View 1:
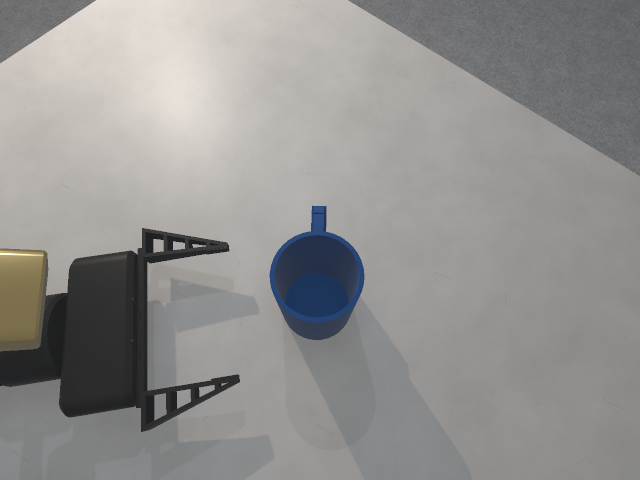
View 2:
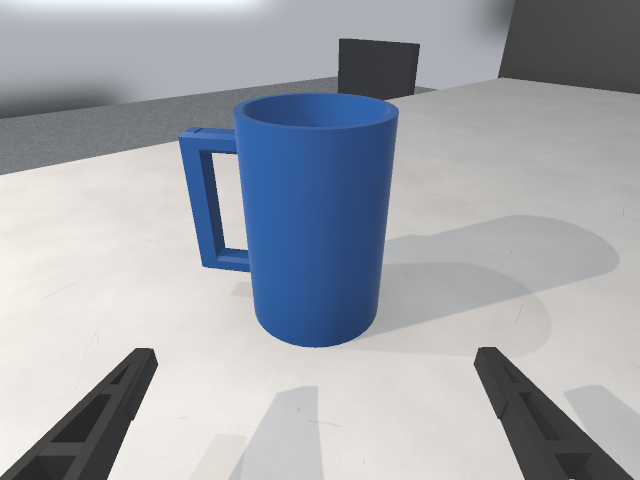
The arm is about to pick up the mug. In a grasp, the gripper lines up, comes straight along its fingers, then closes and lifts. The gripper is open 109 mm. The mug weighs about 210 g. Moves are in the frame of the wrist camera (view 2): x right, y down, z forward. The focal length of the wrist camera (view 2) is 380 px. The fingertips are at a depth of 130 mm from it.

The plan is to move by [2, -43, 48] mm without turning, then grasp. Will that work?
Yes.
